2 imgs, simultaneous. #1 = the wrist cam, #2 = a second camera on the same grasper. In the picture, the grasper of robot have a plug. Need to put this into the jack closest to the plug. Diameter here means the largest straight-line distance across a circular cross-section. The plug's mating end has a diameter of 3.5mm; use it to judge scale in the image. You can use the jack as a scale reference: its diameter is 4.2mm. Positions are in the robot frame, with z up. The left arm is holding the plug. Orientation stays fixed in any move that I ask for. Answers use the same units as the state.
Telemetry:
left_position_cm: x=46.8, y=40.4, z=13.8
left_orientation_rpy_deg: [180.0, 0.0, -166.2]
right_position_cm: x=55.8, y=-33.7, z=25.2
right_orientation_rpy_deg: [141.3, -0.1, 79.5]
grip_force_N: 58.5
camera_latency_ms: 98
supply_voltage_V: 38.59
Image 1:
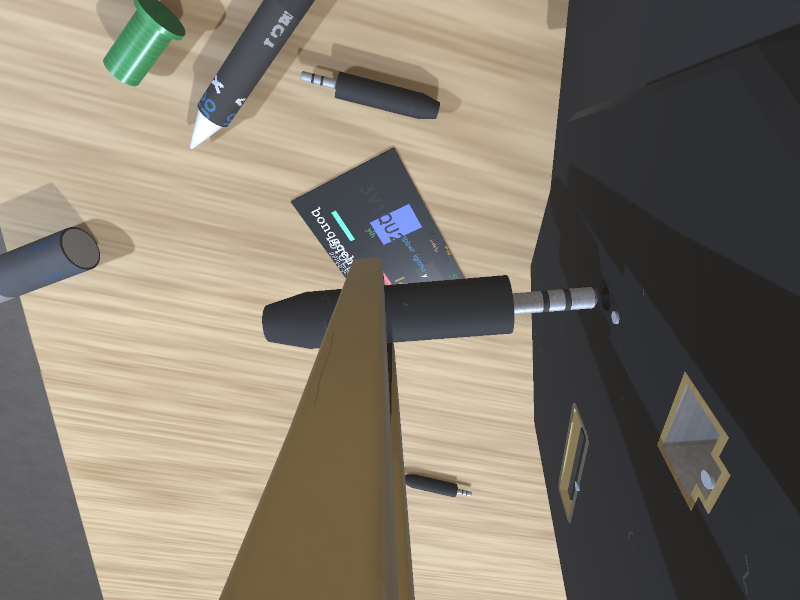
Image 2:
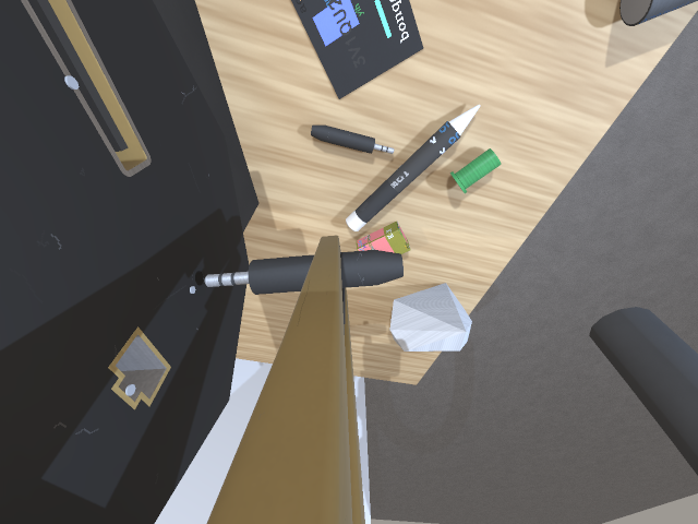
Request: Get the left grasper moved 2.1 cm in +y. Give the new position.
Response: x=46.8, y=42.5, z=13.8
